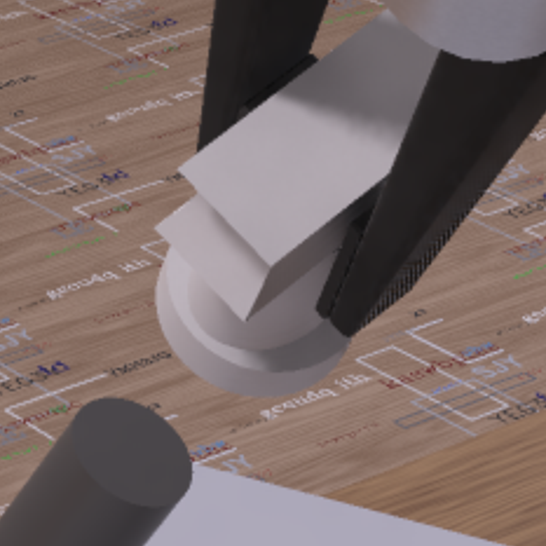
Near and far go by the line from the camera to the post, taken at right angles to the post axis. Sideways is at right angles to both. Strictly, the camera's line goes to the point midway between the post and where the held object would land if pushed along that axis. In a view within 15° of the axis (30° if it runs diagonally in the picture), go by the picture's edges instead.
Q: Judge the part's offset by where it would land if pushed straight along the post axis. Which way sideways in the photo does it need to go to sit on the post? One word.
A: left
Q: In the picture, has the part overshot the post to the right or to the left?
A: It has overshot to the right.
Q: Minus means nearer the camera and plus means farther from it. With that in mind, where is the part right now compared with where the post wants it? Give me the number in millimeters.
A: +6.5 mm
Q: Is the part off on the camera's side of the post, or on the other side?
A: the other side
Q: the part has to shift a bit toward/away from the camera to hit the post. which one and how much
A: toward, 6.5 mm
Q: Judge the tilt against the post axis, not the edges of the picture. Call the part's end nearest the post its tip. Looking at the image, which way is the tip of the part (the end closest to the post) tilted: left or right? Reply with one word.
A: right
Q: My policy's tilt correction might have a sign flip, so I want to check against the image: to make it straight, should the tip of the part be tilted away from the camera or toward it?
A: The tip should be tilted toward the camera.
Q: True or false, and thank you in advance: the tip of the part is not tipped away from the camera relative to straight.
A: False
